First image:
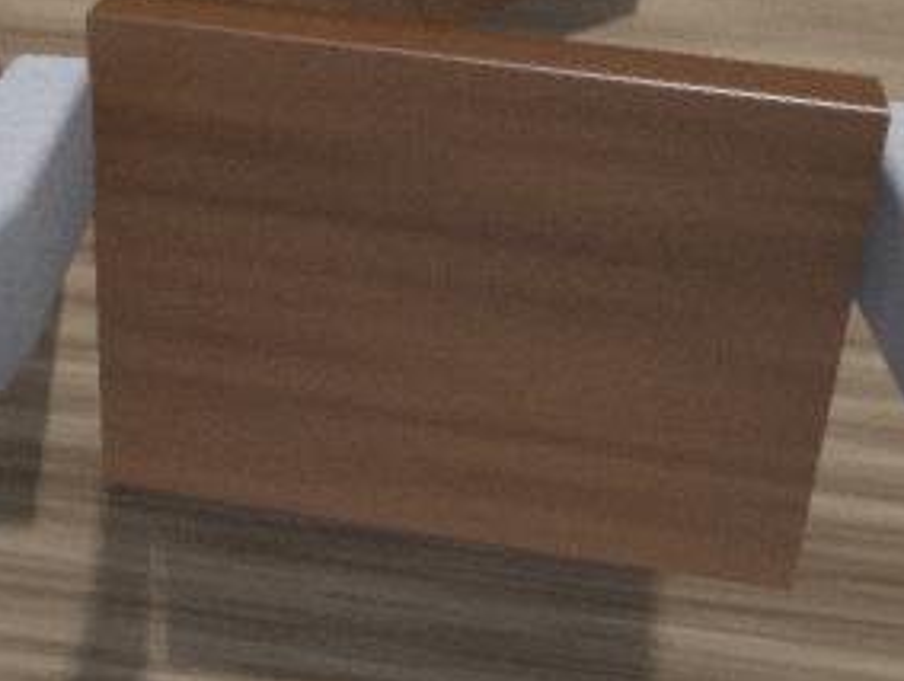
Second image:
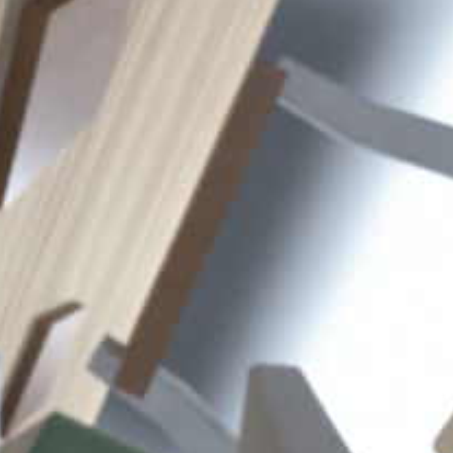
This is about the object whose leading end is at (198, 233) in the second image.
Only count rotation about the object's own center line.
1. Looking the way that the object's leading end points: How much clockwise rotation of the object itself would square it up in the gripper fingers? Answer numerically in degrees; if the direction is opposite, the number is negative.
-9
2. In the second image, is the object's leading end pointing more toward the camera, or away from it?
toward
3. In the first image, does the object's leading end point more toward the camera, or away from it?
away
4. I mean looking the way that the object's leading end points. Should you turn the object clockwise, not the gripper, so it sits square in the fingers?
no
